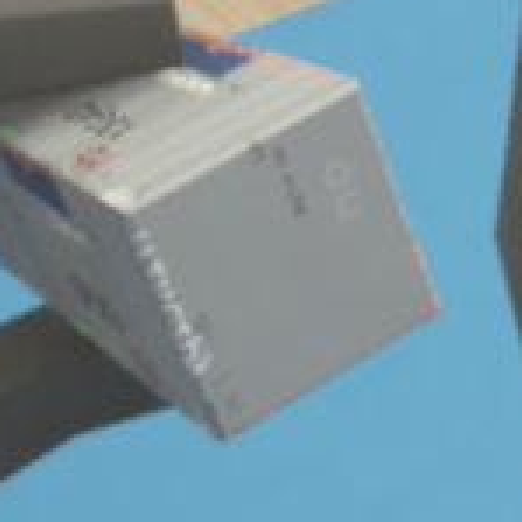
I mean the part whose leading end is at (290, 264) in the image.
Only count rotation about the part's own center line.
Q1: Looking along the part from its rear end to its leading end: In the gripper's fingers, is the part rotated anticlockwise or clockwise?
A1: Clockwise
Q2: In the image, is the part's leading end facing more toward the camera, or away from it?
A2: Toward
